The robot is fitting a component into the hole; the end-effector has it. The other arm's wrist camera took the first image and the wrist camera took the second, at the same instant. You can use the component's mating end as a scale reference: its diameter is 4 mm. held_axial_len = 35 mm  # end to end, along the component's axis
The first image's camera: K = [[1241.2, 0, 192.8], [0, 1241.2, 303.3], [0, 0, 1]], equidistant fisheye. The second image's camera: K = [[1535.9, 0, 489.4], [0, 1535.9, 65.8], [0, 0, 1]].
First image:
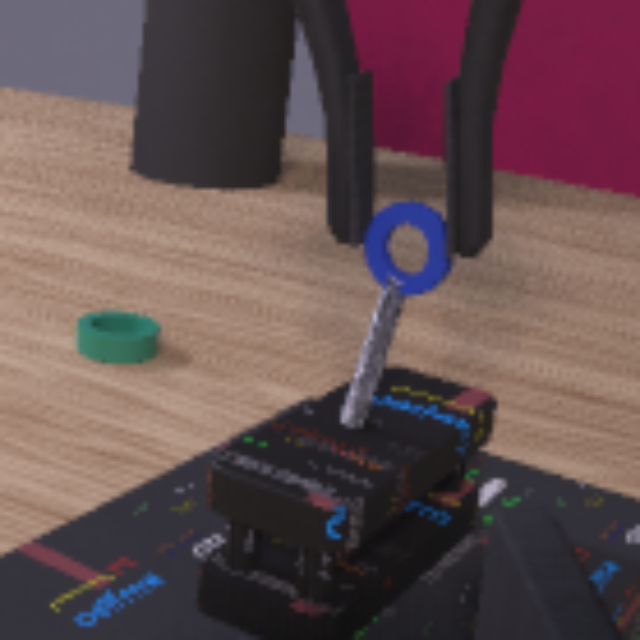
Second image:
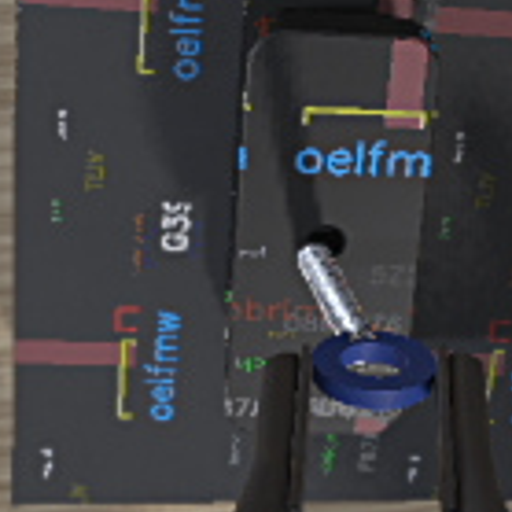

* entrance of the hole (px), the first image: (366, 424)
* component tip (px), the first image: (351, 422)
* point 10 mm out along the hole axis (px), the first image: (374, 362)
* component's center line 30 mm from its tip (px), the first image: (412, 237)
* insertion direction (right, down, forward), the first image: [-0.08, 0.95, 0.30]
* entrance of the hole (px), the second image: (327, 242)
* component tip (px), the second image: (313, 257)
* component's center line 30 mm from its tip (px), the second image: (378, 377)
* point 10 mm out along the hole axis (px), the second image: (332, 282)
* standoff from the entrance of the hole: 0 mm
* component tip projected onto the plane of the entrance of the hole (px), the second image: (313, 255)
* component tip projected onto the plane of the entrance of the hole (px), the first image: (351, 424)

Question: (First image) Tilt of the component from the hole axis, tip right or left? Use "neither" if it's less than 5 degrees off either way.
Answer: left

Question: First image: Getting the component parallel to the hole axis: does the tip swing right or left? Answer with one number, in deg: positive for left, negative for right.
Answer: -10

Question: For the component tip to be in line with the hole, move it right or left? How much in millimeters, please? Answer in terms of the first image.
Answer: right, 2 mm

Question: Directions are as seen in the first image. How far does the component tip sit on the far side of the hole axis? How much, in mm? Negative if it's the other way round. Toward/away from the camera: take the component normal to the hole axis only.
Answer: -1
